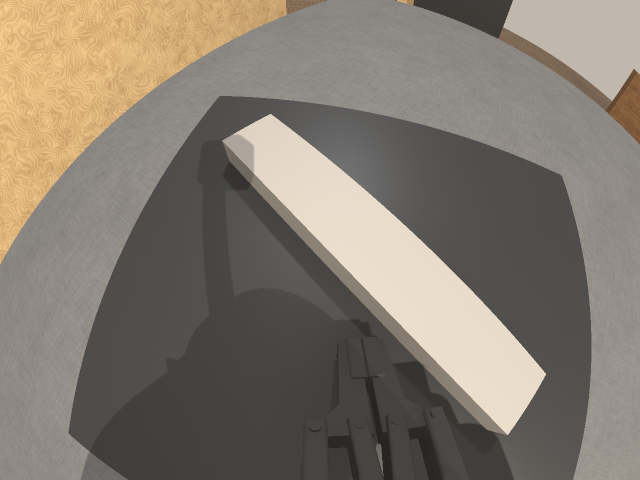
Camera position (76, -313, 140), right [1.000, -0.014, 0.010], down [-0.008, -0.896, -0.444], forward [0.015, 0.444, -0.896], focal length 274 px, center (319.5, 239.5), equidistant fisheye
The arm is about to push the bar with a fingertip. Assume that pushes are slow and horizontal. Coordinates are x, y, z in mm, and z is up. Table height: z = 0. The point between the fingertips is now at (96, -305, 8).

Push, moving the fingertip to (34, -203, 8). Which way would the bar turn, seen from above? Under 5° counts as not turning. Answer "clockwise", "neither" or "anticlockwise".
neither
